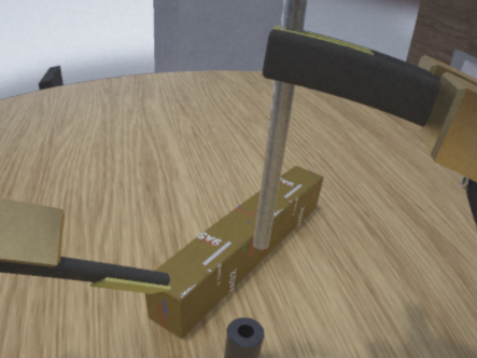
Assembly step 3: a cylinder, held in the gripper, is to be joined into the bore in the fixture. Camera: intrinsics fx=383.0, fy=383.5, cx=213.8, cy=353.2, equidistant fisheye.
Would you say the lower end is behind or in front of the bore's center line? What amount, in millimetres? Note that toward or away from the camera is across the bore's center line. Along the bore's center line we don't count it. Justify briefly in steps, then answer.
Lower end at (260, 244), bore at (245, 331)
Gap along the axis ≈ 37.6 mm
Pushed straight in, it lands at (247, 325)
Its miss has a component of 5.5 px away from the viewer
Scale that way ≈ 2.16 px/mm
Offset = 5.5 / 2.16 = 2.5 mm
Answer: Behind, 2.5 mm
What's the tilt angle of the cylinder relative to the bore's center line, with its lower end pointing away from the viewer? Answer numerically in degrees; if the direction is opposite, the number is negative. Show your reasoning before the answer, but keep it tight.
Lower end at (260, 244)
50 mm back along its center line: (286, 73)
If it were straight, that would be at (286, 73)
The difference has a component of 0.0 px toward the viewer
At about 0.91 px/mm, that's 0.0 / 0.91 = 0.0 mm
Its upper end leans asin(0.0 / 50) = 0° that way
Answer: 0
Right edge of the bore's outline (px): (254, 332)
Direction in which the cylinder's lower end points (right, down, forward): [-0.04, 0.57, 0.82]
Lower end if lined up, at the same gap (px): (259, 249)
